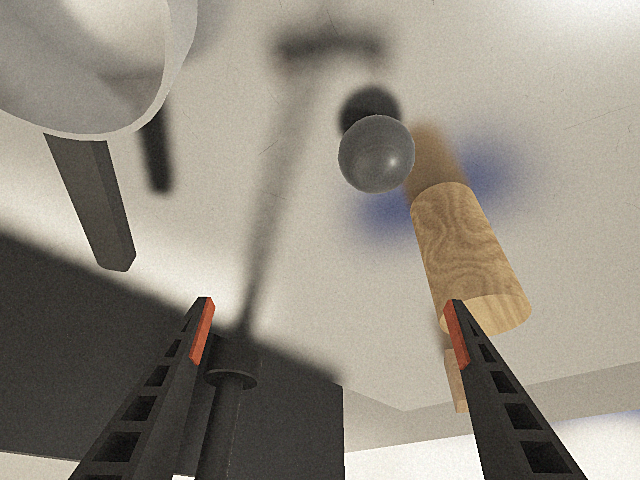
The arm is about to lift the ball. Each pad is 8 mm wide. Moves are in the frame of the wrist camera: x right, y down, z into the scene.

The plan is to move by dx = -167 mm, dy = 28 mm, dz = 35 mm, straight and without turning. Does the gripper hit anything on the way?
No.

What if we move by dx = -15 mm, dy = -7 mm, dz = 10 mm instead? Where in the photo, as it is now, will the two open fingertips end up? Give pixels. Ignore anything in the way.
(187, 281) and (401, 284)

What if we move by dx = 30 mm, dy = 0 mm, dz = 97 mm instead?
(300, 275) and (432, 276)
